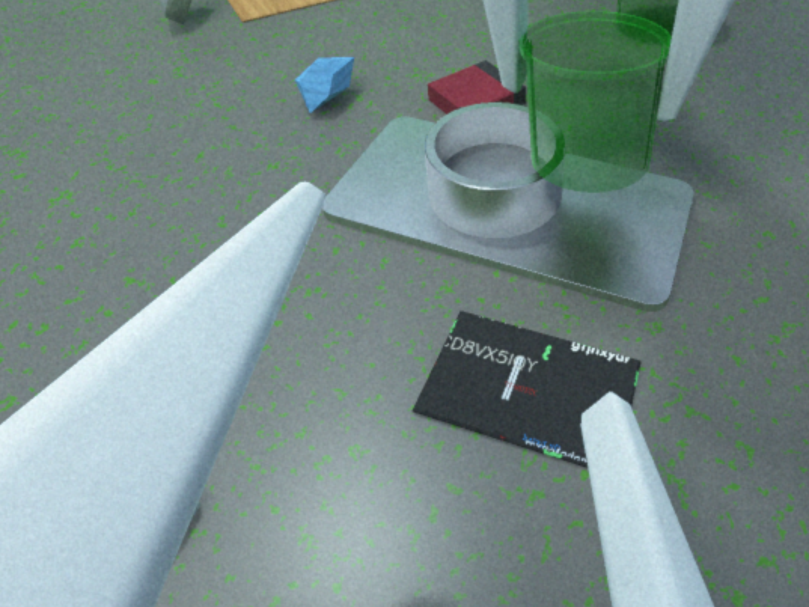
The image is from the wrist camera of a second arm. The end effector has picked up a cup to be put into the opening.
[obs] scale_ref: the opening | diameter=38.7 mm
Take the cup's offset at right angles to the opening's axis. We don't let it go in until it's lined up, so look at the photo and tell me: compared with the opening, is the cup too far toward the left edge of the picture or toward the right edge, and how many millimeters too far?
Toward the right edge, 30 mm
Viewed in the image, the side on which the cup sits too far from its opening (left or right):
Right
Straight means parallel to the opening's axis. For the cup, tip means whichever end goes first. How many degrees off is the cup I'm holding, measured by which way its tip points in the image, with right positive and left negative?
2.8°
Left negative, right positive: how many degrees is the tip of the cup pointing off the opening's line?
2.8°
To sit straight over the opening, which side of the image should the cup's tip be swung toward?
Left
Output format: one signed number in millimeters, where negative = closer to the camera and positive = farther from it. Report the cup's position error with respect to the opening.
-8
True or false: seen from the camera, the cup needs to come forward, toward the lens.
False
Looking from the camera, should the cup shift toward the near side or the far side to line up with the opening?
Far side
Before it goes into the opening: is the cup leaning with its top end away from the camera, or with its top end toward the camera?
away
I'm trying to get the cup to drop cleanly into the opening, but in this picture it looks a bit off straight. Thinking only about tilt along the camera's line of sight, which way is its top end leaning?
Away from the camera
